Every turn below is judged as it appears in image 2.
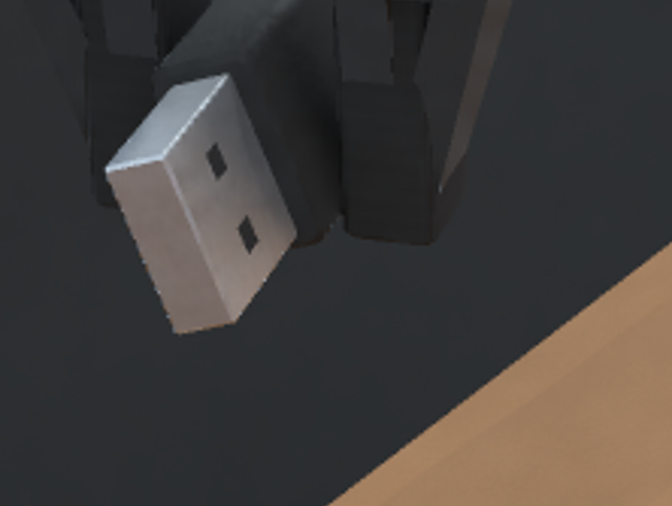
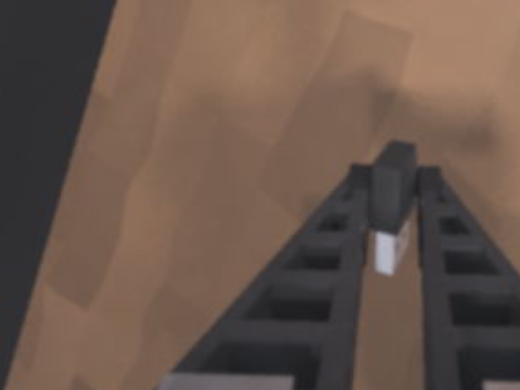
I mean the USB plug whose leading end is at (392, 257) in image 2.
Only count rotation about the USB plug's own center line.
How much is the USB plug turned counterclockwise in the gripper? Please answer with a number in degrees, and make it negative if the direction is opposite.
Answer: -20

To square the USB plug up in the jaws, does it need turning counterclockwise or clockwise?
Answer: Counterclockwise

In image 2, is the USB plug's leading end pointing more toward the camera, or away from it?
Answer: Away
